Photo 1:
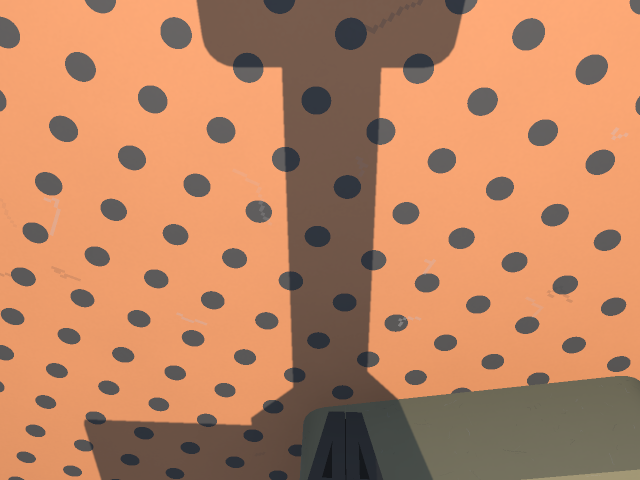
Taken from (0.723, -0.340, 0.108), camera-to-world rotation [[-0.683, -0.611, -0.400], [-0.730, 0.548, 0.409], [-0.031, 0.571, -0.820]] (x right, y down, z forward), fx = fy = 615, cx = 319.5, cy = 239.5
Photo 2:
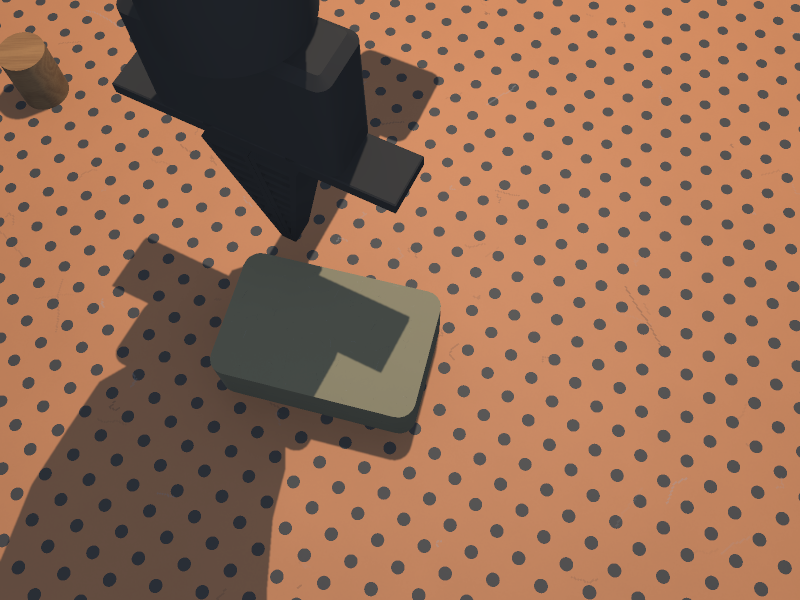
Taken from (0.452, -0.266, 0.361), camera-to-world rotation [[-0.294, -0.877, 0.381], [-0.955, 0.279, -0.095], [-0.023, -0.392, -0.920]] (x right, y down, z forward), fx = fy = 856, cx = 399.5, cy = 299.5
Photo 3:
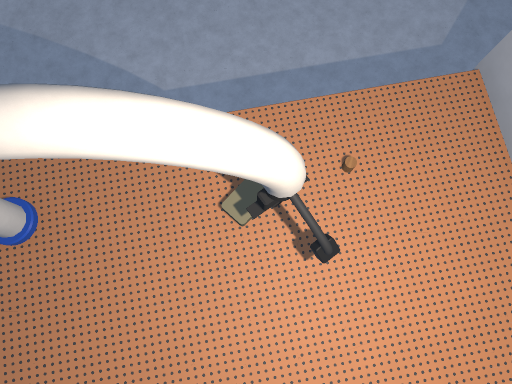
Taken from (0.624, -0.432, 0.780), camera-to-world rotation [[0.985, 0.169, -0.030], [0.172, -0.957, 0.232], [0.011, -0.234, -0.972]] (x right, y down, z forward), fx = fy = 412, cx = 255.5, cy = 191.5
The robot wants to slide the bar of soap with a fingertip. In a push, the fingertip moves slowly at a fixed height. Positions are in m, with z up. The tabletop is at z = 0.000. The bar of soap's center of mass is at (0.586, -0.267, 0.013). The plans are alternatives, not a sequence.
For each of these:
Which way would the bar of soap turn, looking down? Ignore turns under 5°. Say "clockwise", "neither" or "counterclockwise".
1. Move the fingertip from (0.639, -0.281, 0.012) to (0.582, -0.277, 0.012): clockwise
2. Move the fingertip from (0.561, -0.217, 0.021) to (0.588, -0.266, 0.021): clockwise
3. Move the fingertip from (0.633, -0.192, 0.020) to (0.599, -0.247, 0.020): neither
